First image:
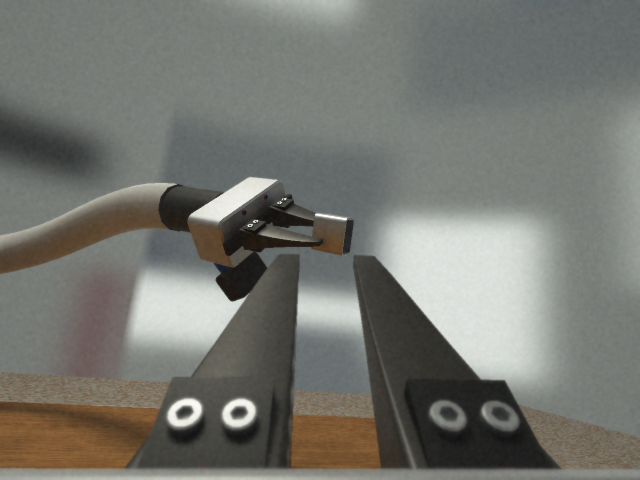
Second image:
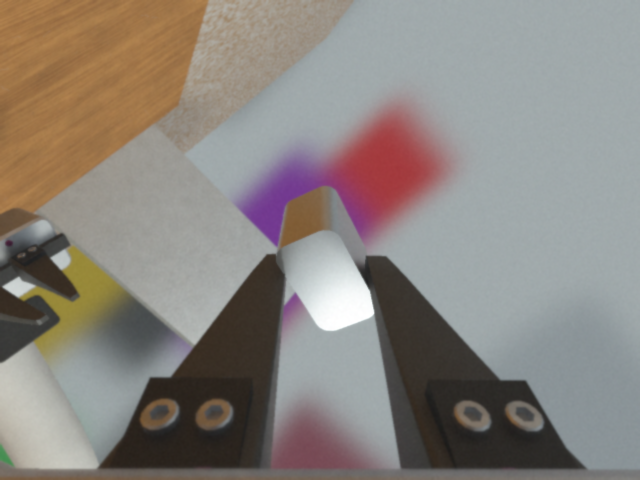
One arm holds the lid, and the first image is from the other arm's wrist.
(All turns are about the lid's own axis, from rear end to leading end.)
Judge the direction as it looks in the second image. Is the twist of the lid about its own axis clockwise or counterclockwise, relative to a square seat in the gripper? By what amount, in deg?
counterclockwise, 28.3 degrees
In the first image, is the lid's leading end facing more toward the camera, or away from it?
toward
